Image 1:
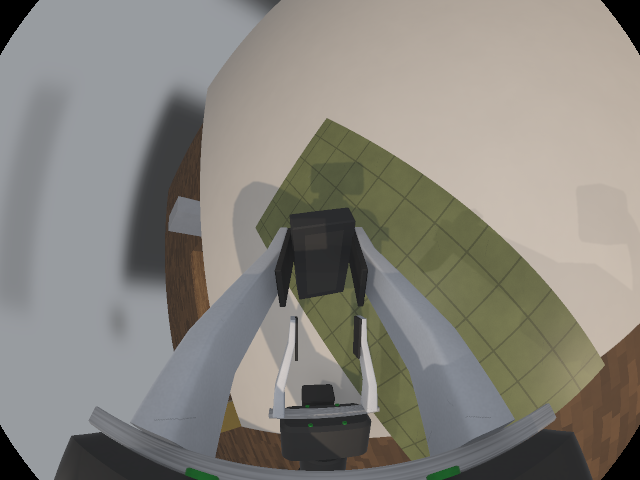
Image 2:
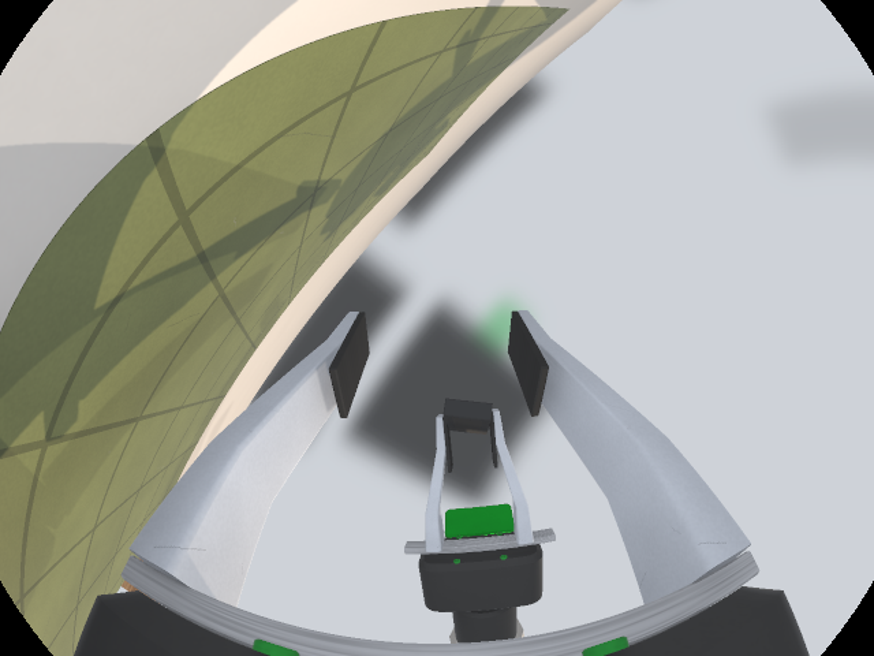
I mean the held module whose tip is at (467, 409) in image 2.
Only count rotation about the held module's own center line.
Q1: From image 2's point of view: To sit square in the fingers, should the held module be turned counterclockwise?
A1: yes
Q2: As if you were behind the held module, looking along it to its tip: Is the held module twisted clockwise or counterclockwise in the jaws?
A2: counterclockwise
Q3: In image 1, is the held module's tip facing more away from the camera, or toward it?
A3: away
